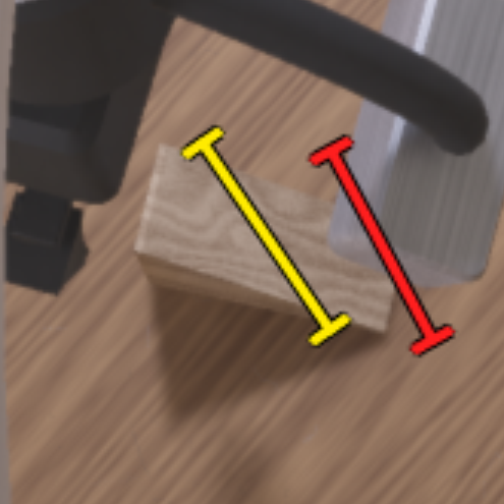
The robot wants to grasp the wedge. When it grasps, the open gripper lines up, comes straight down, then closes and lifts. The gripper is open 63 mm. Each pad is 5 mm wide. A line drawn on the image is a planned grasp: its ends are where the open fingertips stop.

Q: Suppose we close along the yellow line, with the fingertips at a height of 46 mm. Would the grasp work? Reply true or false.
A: false
